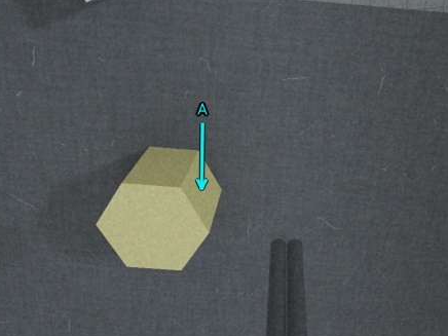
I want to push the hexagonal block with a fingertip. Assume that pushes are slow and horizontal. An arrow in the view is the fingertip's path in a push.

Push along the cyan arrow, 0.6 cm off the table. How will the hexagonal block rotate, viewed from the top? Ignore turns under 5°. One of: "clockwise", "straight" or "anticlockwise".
clockwise
